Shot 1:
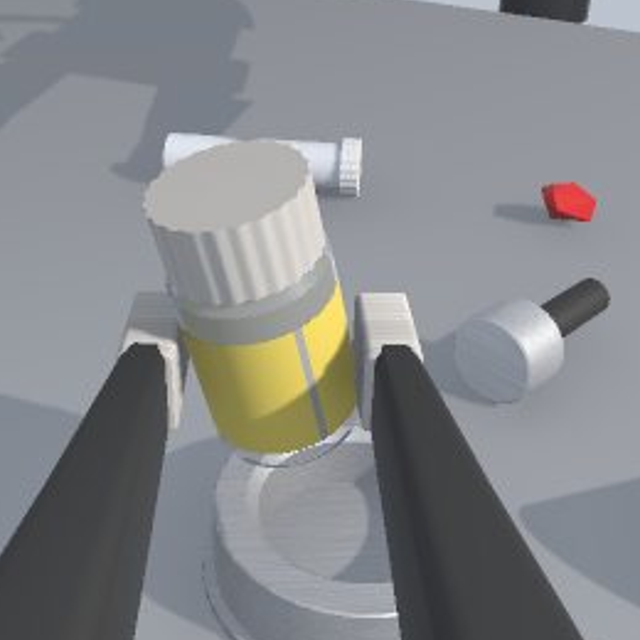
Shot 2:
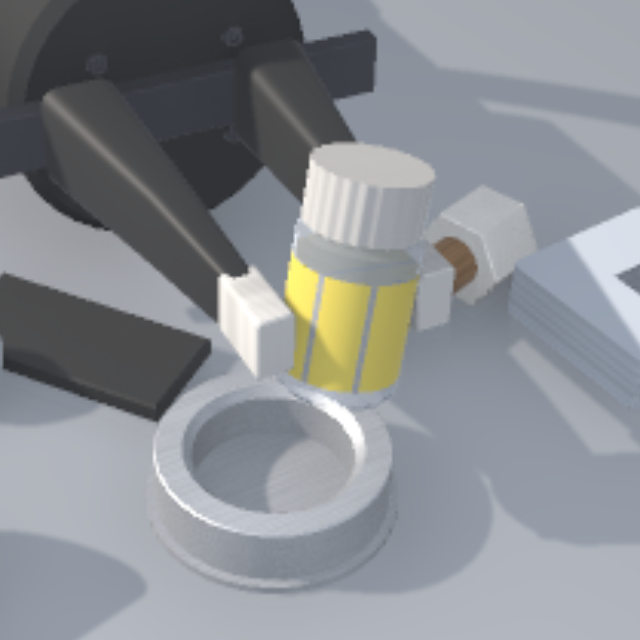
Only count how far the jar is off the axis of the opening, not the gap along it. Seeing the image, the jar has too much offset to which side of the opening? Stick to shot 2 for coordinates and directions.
The right

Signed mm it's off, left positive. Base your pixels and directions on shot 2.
-11.5 mm

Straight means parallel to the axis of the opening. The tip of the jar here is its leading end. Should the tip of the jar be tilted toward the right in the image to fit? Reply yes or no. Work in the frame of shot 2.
yes

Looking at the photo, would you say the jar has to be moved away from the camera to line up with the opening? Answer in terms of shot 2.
No

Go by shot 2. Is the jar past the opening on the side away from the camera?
Yes

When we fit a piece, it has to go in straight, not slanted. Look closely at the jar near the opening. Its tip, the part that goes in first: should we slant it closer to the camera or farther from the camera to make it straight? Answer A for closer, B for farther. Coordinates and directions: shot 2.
B

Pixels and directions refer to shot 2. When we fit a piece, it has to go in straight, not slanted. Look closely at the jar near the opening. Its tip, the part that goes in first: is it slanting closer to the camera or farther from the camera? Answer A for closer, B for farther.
A
